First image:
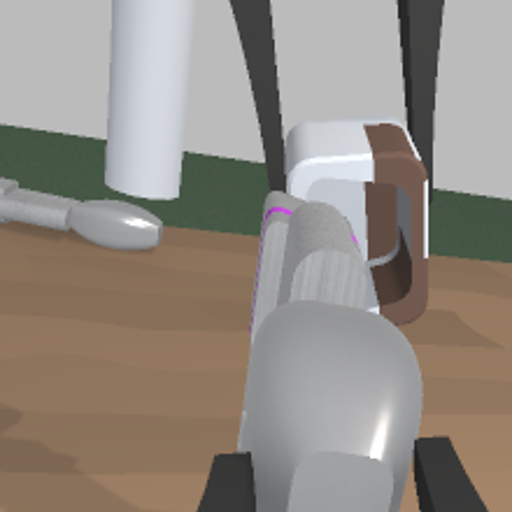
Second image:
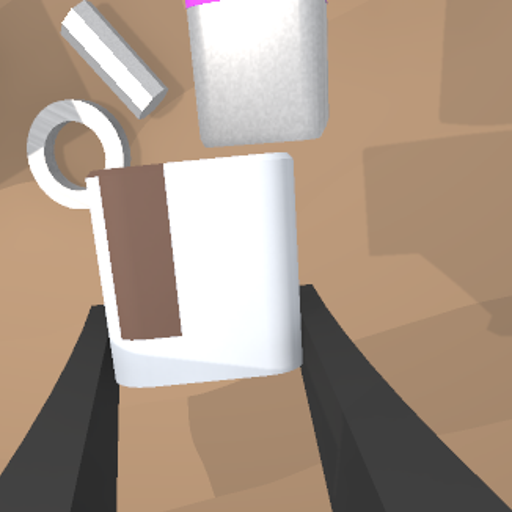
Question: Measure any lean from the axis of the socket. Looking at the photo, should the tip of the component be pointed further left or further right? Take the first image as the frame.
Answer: It should be pointed further right.

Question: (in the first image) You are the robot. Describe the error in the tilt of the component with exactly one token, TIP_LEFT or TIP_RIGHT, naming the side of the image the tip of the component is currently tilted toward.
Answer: TIP_LEFT

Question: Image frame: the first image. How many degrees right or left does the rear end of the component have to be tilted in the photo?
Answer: 2° left.

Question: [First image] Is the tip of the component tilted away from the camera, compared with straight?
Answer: Yes

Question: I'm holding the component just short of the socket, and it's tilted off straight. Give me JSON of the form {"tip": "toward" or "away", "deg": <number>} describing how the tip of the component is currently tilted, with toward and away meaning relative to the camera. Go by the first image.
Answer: {"tip": "away", "deg": 7}

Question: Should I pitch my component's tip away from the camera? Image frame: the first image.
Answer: No.

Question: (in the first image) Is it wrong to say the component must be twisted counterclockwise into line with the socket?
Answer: No

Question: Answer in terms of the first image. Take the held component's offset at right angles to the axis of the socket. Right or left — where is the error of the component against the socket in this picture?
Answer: Left

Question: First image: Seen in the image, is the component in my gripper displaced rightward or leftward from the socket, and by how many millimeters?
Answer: Leftward, 12.9 mm

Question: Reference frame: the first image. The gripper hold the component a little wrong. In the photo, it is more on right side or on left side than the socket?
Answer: Left side
